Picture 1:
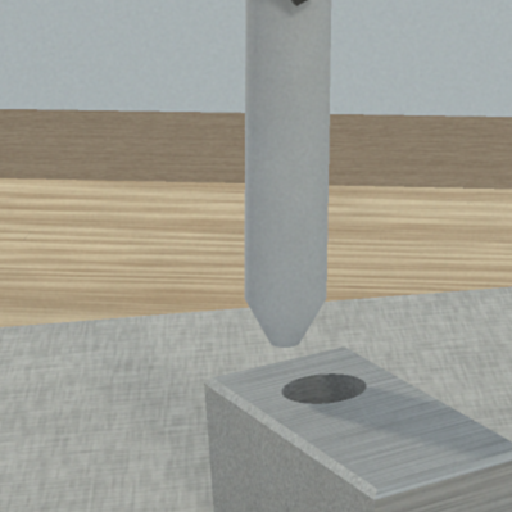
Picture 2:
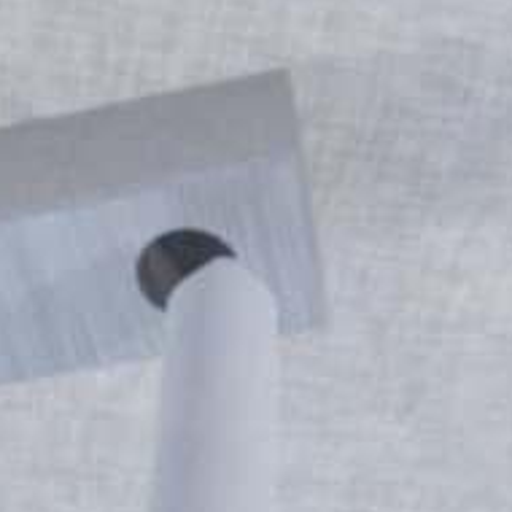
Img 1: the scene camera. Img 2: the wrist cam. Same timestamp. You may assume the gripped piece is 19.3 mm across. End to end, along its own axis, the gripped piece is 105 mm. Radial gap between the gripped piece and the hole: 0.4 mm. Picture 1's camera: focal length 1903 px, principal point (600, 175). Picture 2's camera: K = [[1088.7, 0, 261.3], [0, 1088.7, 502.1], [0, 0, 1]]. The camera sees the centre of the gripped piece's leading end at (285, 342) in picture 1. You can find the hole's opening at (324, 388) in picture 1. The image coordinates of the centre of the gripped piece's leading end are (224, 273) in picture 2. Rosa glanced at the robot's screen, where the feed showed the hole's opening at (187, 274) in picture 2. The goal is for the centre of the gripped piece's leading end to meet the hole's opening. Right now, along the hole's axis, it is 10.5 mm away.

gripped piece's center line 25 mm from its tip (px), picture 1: (286, 243)
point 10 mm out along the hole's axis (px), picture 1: (321, 348)
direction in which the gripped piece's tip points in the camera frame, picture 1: [-0.05, 0.96, 0.26]
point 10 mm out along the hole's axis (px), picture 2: (187, 304)
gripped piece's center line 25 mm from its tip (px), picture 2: (219, 365)
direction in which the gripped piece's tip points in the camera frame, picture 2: [0.01, -0.75, 0.66]
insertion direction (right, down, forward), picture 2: [-0.03, -0.71, 0.70]
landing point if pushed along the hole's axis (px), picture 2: (224, 241)
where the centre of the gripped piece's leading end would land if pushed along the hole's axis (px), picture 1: (287, 383)
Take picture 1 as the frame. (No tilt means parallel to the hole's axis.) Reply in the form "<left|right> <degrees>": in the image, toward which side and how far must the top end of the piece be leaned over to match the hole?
left 3.9
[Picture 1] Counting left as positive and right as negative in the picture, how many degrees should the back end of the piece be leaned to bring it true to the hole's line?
3.9°
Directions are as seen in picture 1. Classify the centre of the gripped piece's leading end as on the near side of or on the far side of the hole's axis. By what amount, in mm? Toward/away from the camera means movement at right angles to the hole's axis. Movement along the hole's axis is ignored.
5.2 mm to the far side
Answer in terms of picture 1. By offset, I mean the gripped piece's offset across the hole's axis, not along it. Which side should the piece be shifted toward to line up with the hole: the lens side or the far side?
the lens side
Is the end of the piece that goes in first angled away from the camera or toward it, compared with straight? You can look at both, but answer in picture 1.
away
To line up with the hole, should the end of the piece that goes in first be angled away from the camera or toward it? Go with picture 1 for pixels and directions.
toward
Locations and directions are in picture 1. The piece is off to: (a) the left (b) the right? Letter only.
a
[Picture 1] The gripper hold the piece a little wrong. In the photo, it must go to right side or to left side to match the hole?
Right side
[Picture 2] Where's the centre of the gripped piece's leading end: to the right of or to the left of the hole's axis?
right
